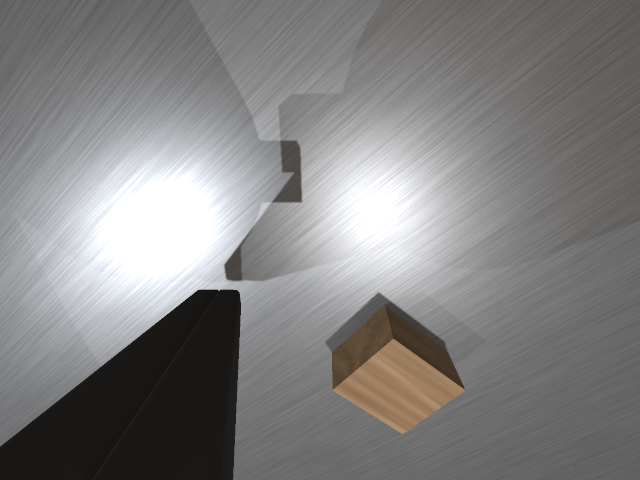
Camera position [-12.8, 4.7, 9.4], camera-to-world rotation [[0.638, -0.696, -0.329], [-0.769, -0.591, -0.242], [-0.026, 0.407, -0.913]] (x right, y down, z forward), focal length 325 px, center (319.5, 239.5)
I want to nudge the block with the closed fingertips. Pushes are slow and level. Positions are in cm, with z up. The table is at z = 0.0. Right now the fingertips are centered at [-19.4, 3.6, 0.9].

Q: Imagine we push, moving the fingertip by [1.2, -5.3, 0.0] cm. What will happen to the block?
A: It slides along with almost no turn.

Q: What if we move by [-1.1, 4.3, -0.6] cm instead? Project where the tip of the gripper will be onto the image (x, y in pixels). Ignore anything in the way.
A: [88, 232]
